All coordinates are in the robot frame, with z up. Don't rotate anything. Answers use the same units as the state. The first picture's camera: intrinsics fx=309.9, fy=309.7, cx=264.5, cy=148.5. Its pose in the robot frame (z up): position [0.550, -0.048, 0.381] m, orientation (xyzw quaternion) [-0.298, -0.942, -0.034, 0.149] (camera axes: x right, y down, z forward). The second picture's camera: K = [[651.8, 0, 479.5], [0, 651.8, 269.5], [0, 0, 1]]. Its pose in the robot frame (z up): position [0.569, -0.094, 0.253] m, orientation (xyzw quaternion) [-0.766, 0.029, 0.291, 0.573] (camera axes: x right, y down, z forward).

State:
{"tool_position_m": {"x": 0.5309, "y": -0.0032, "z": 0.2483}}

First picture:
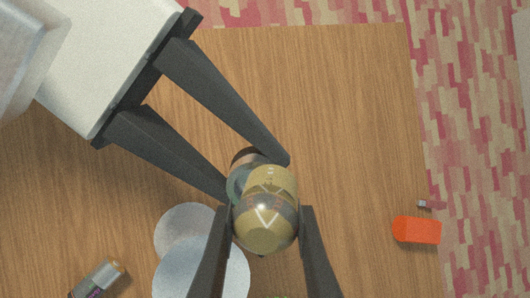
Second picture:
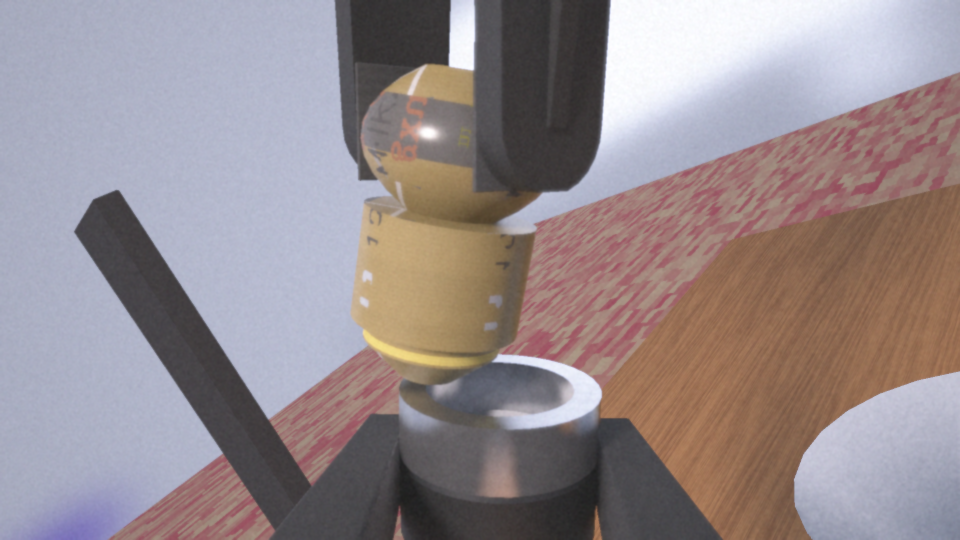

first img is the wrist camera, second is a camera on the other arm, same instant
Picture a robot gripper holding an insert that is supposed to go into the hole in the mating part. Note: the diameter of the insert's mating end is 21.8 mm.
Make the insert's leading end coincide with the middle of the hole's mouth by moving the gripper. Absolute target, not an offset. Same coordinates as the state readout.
{"x": 0.5414, "y": -0.0033, "z": 0.2418}
